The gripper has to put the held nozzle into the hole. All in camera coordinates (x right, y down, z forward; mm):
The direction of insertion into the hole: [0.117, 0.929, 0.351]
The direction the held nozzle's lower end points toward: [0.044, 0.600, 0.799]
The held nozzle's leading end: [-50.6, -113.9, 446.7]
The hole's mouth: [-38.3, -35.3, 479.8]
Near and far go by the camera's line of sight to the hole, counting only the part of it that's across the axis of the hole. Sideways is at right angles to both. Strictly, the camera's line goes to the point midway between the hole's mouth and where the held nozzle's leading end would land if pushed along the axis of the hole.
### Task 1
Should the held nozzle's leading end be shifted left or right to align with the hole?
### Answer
Right
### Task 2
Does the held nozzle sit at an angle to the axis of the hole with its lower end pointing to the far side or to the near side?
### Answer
Far side
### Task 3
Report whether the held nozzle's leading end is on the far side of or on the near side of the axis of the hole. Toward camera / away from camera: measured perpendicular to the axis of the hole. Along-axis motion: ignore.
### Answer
Near side
